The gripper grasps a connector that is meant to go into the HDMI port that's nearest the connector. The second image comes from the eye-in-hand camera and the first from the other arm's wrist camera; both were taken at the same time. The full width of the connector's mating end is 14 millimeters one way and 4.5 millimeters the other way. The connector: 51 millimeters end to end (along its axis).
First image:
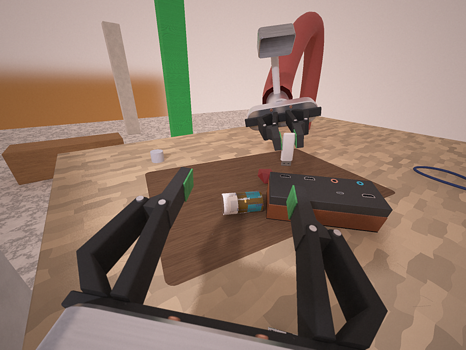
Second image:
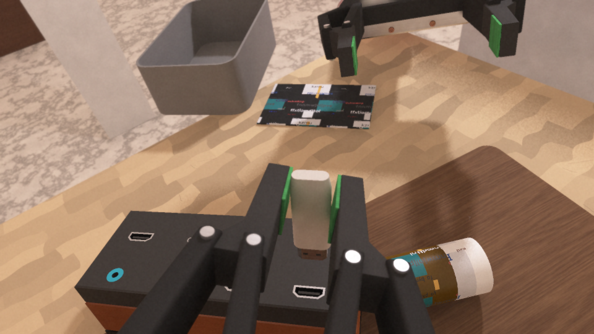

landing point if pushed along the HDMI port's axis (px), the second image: [316, 285]
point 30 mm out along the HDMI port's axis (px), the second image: [302, 253]
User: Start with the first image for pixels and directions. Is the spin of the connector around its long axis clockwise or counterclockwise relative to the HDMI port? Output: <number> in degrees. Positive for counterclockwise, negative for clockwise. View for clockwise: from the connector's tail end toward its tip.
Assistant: +2.4
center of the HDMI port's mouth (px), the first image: [285, 176]
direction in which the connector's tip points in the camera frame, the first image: [0.06, 0.82, 0.57]
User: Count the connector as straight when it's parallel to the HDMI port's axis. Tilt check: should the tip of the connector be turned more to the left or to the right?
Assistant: left
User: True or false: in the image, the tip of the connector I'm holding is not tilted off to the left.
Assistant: True
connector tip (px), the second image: [312, 256]
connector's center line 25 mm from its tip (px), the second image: [311, 219]
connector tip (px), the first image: [285, 165]
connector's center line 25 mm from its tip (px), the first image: [287, 150]
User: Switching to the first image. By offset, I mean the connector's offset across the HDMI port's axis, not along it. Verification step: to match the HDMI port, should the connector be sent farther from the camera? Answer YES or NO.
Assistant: YES
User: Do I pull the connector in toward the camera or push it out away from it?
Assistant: Push it out away from the camera, 4.8 mm.
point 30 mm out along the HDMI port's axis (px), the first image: [288, 160]
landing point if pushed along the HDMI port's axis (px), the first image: [283, 177]
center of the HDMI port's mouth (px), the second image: [308, 292]
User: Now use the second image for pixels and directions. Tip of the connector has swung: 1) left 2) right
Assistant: 1
